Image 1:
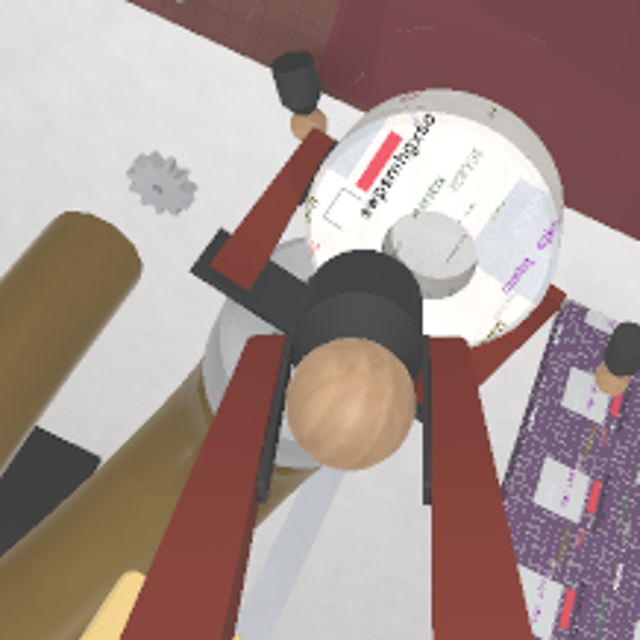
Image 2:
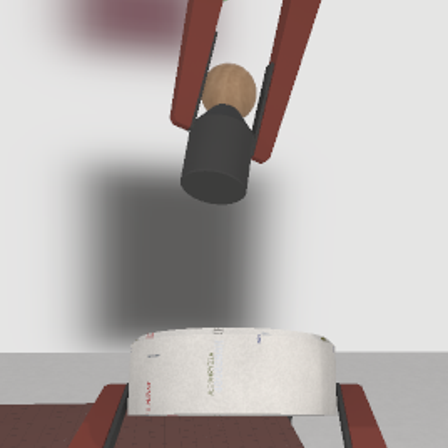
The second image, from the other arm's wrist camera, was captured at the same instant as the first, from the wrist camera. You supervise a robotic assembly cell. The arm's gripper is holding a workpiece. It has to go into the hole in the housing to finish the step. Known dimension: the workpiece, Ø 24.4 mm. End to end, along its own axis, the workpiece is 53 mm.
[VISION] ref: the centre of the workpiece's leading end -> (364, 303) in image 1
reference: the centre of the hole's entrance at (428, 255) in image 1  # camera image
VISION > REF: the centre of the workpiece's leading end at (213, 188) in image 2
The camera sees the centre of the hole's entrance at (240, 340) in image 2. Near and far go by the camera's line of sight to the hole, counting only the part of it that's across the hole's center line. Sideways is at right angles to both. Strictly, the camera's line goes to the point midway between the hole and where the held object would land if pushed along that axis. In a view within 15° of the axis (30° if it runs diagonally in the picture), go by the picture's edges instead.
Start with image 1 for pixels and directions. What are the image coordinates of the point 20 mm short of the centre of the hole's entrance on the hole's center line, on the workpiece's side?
(415, 288)
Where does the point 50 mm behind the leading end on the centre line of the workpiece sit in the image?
(347, 425)
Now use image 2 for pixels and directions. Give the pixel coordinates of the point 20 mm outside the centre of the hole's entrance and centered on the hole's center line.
(241, 281)
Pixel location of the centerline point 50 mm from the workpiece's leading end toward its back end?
(231, 77)
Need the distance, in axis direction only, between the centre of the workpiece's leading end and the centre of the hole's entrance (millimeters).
57.2 mm
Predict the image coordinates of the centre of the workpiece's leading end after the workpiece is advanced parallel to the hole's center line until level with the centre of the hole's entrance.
(210, 344)
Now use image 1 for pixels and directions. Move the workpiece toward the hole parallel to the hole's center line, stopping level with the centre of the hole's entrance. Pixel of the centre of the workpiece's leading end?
(413, 204)
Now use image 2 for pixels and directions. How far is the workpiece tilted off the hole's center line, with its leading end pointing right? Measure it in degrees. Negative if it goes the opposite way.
-7
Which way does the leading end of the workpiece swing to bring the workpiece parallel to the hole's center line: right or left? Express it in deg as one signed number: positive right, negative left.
+7
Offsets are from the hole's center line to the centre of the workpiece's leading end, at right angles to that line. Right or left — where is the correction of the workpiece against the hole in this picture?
Right
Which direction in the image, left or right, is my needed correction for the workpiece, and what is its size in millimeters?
Right, 10.3 mm
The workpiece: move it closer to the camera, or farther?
Closer
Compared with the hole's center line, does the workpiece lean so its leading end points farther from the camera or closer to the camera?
closer
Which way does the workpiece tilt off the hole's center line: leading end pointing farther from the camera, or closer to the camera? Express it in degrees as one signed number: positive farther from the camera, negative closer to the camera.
-8
